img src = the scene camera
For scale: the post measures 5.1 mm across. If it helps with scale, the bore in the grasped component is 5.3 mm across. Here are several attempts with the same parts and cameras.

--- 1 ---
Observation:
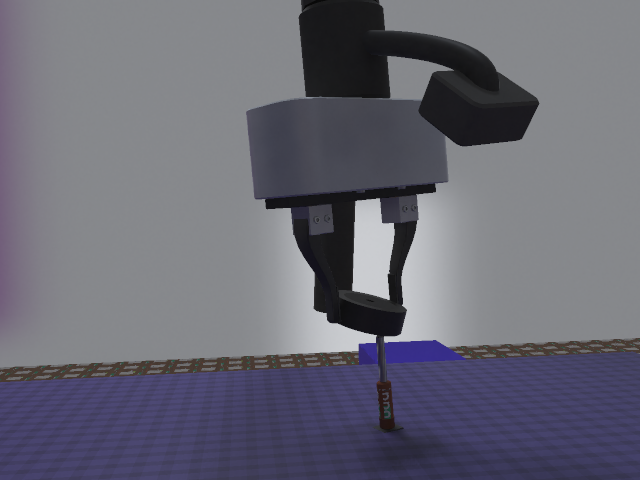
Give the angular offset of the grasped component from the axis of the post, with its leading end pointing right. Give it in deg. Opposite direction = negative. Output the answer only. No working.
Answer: -19
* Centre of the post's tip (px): (379, 335)

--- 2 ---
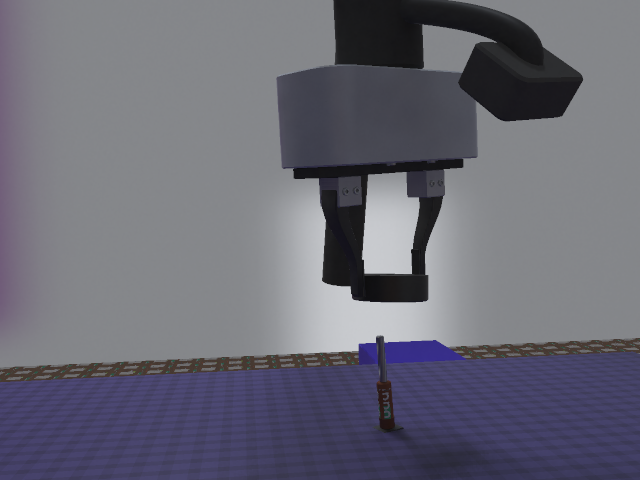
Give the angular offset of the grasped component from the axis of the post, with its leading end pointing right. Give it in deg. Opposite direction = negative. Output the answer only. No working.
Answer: -5
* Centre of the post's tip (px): (379, 335)
